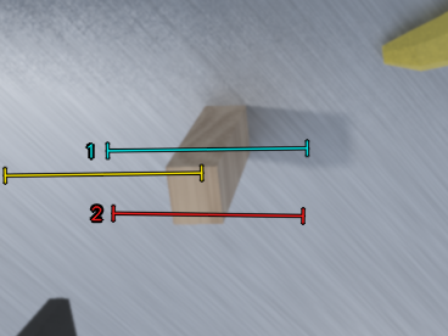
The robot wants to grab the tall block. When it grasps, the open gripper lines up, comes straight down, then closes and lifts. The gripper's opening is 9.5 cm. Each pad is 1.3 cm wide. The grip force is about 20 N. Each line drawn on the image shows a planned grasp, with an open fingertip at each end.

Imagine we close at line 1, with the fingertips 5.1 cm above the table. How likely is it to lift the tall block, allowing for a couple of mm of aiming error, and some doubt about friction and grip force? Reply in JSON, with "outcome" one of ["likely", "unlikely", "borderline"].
{"outcome": "likely"}
